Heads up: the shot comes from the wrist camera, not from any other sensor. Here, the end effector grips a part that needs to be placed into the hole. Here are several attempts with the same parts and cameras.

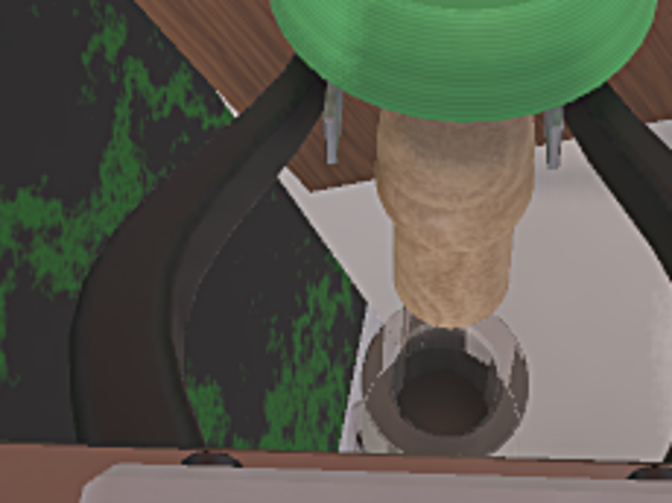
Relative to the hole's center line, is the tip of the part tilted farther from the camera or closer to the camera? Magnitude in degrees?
Closer, 5°
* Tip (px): (451, 276)
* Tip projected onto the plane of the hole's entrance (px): (442, 363)

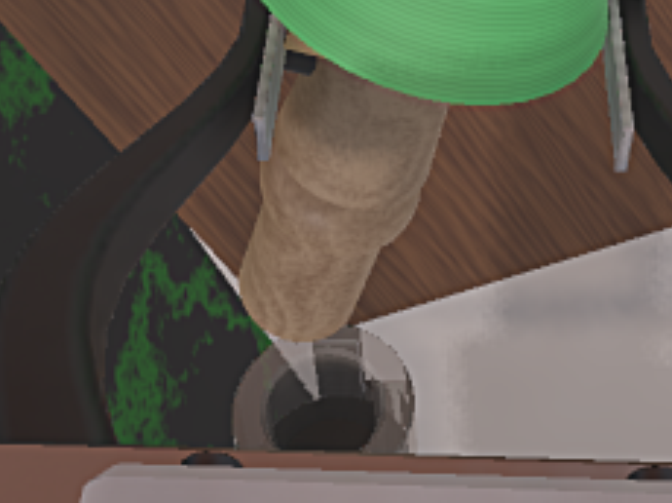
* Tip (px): (296, 289)
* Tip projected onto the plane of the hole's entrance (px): (309, 380)

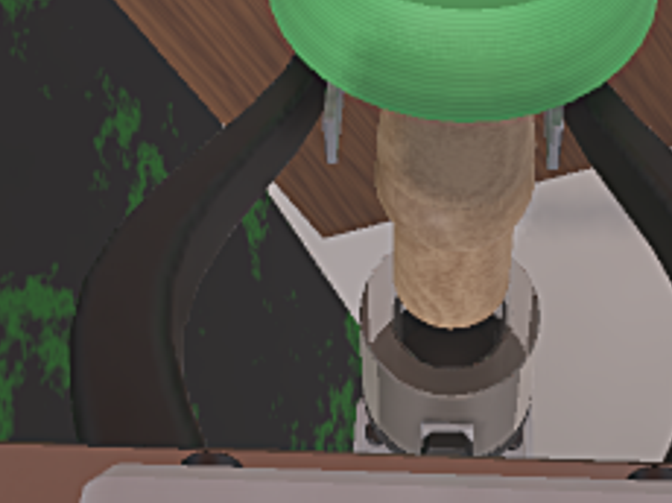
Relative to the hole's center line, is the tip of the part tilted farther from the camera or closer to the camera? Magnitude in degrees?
0°
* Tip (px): (451, 276)
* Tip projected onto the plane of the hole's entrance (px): (450, 309)

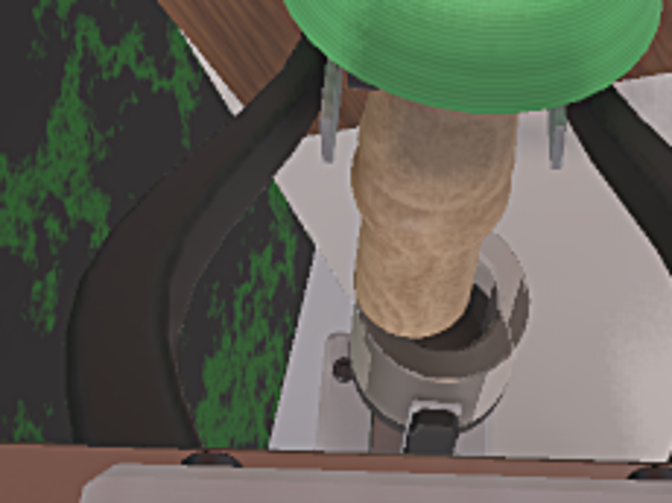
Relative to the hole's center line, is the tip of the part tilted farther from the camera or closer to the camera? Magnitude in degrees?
Closer, 8°
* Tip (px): (411, 285)
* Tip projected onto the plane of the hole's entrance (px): (403, 326)

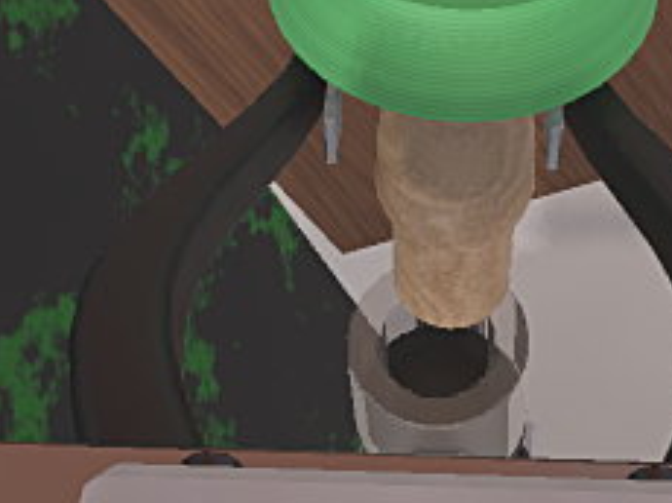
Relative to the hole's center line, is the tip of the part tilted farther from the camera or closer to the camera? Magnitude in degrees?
0°
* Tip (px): (451, 276)
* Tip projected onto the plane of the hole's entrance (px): (452, 314)

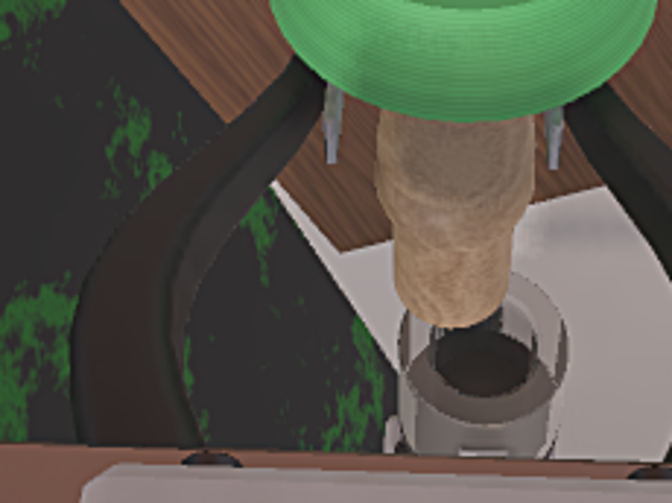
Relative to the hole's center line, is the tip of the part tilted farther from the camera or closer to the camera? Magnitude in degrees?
0°
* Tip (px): (451, 276)
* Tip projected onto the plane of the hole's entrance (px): (448, 356)

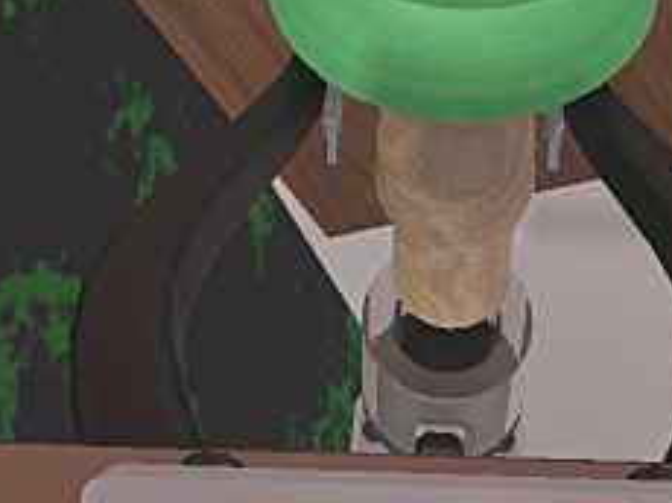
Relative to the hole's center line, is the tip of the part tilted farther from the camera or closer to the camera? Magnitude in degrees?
0°
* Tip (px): (451, 276)
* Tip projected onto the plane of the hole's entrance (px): (446, 344)
